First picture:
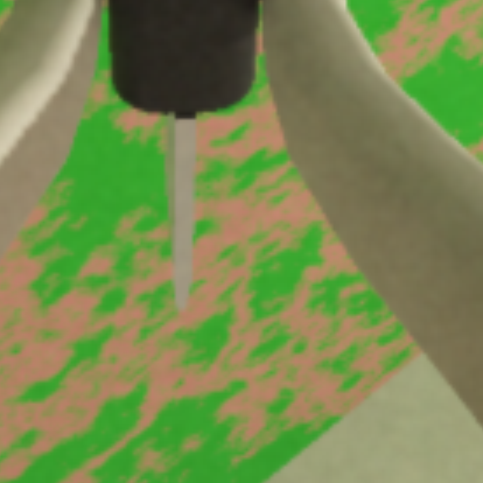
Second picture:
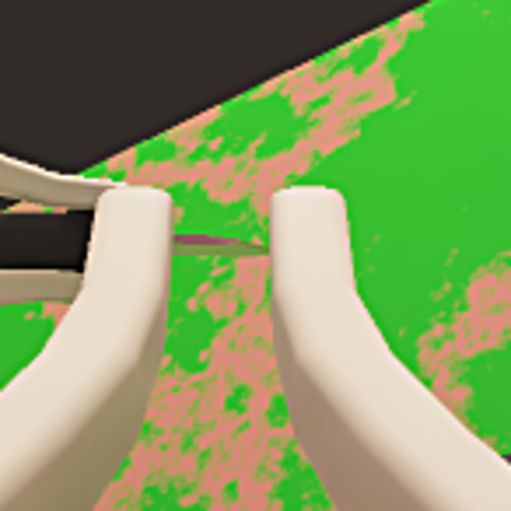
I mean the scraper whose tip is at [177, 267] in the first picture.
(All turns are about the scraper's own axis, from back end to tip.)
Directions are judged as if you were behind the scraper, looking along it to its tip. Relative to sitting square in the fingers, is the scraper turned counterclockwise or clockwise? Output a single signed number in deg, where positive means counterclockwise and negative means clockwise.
5
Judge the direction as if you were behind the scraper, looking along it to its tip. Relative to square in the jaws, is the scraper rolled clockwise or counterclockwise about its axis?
counterclockwise
